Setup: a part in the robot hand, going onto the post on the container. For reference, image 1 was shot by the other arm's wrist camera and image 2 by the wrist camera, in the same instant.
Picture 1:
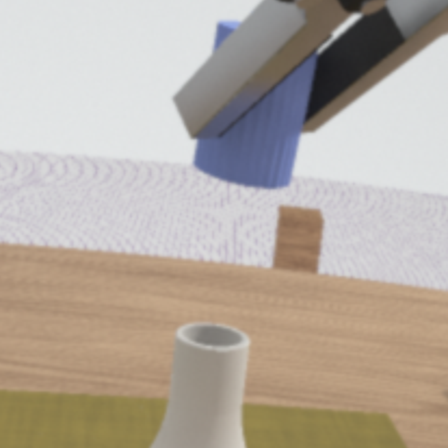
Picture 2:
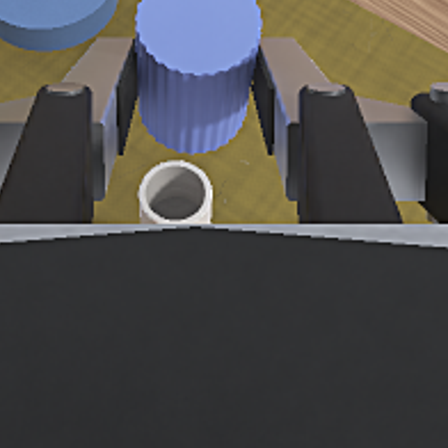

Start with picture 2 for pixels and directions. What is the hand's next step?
Swing the part's rear end 7° away from the viewer, pivoting on its lower end. Move the part 3 mm to the left and 1 mm away from the viewer. Then guide it straight on.
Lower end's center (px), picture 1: (241, 172)
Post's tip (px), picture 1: (212, 335)
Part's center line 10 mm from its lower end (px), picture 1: (250, 125)
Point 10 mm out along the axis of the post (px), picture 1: (217, 290)
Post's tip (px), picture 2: (175, 192)
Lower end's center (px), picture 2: (192, 103)
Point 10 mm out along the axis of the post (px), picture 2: (175, 169)
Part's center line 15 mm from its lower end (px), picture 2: (195, 64)
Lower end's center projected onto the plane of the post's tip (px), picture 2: (190, 195)
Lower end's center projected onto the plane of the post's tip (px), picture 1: (225, 334)

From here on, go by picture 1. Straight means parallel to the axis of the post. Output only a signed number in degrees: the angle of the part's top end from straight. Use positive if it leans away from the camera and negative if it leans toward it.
-4

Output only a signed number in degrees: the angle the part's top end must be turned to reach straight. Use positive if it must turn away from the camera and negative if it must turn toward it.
4

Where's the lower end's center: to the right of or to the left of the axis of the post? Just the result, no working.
Right

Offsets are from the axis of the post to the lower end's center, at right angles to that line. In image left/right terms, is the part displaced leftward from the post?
No
